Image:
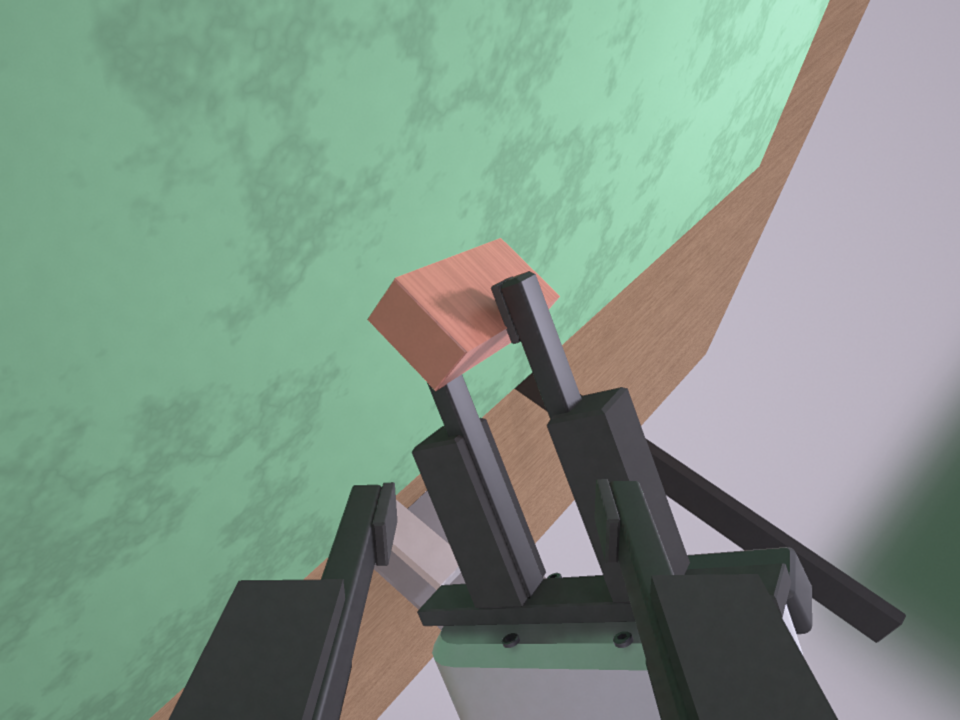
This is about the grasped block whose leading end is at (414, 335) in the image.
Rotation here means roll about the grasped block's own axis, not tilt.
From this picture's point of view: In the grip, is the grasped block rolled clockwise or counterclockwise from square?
counterclockwise

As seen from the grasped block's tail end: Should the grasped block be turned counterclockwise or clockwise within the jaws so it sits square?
counterclockwise

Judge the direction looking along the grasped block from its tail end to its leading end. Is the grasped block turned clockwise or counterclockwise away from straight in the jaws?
clockwise

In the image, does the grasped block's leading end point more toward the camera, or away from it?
toward
